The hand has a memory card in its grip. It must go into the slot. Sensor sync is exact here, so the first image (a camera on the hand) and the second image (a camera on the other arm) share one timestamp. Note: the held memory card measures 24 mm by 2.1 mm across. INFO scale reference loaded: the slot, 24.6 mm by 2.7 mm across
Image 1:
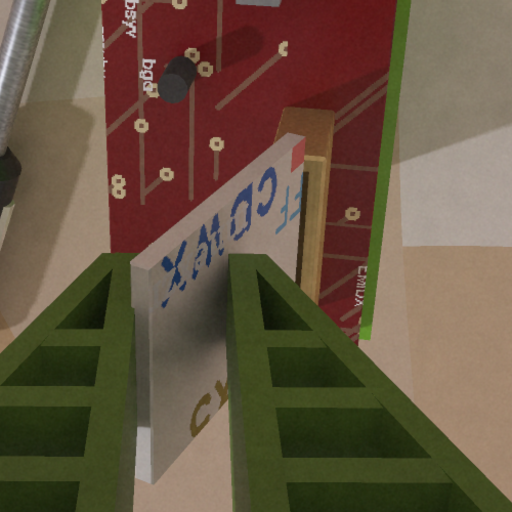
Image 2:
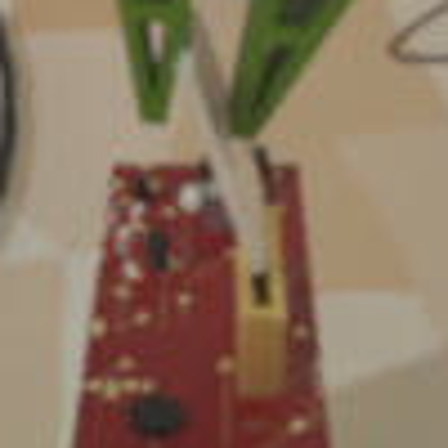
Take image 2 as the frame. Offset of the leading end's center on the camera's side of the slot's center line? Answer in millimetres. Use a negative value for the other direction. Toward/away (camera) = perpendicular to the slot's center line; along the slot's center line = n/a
-5.2
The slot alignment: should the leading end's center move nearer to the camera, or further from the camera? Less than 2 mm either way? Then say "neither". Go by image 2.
Nearer
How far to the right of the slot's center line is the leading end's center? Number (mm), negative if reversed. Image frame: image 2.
-0.4
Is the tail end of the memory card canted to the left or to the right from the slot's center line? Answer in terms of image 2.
Left
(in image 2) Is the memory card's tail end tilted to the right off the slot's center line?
No
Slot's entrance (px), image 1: (290, 267)
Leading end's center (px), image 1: (290, 233)
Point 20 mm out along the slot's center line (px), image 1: (269, 366)
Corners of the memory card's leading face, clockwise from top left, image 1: (288, 131), (306, 136), (292, 325), (276, 320)
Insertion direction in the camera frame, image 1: [0.18, -0.52, 0.83]
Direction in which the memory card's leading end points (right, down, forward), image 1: [0.48, -0.46, 0.75]
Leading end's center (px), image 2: (258, 226)
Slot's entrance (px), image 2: (259, 255)
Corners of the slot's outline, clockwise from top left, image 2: (248, 210), (266, 210), (272, 306), (252, 306)
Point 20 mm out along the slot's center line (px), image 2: (262, 131)
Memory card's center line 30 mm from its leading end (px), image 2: (191, 48)
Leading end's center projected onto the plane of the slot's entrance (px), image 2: (257, 235)
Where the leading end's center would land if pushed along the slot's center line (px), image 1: (292, 227)
